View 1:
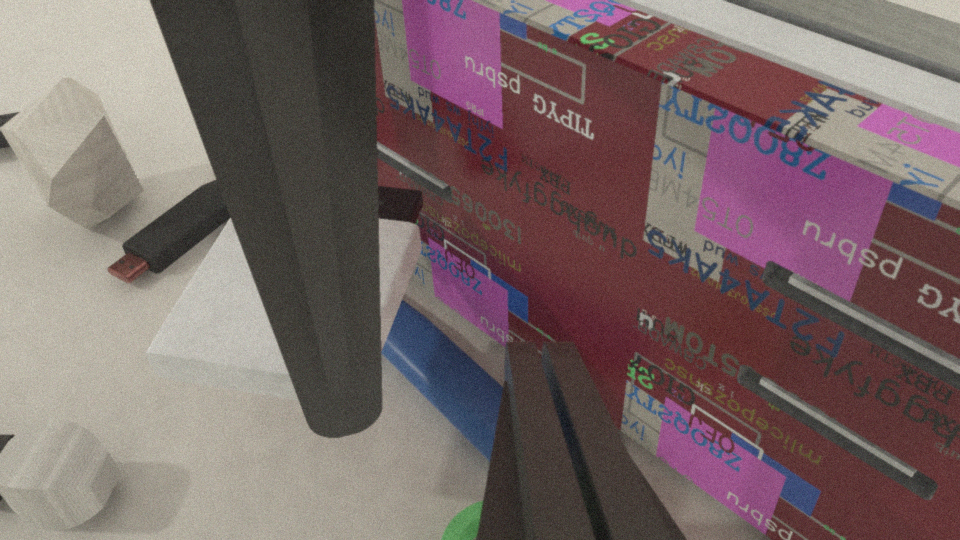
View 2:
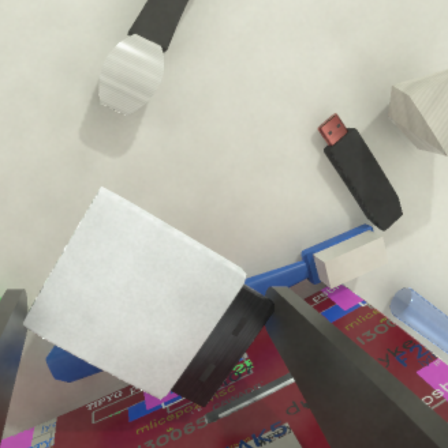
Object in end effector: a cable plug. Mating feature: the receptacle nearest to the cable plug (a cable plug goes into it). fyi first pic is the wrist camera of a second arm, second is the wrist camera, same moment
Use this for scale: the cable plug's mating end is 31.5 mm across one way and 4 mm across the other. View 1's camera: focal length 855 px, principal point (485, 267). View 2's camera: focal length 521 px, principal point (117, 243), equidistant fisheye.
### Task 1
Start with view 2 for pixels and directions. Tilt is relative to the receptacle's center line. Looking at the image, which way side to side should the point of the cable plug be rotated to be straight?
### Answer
Left
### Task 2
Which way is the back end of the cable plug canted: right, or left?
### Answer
It's canted left.
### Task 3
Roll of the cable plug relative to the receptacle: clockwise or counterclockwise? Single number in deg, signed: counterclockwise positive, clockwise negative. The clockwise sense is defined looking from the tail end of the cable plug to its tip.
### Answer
-1
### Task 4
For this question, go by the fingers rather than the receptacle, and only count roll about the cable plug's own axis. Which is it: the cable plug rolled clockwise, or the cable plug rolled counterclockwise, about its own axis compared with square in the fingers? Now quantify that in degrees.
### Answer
clockwise, 3 deg
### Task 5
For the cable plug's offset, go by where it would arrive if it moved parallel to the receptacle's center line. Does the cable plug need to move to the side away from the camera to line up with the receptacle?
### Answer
Yes
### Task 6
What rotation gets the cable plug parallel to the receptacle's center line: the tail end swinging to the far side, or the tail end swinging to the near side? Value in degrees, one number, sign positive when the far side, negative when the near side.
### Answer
-1
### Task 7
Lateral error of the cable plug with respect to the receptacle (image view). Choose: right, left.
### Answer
Left
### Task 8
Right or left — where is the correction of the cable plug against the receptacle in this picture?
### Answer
Right
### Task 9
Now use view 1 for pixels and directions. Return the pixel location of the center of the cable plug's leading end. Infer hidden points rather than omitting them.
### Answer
(348, 189)
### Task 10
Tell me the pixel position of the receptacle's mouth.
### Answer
(400, 163)
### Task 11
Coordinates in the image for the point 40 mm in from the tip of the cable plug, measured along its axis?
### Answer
(272, 337)
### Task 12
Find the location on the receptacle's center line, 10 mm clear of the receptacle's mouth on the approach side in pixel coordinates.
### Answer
(364, 185)
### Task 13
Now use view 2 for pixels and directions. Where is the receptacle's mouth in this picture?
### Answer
(261, 392)
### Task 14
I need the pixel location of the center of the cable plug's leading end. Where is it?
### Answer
(239, 356)
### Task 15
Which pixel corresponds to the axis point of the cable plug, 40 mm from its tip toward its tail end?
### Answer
(96, 277)
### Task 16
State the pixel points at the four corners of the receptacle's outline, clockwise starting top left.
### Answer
(203, 414), (312, 360), (318, 368), (207, 424)
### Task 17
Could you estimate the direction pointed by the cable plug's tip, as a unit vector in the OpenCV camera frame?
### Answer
[0.86, 0.50, 0.12]
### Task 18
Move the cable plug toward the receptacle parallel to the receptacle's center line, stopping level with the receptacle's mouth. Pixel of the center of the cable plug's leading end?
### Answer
(258, 399)
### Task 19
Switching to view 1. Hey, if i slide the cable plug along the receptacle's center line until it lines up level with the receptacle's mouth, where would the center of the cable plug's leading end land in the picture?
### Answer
(403, 157)
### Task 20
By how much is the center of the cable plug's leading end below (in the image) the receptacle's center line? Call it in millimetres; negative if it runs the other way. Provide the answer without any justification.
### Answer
-0.9
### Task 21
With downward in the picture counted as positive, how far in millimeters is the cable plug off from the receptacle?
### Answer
-0.9 mm
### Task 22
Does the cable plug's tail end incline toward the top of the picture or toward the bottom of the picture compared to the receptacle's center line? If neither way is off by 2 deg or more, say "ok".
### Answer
down
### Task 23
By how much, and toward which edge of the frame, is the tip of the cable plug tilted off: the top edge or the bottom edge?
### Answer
23° toward the top edge
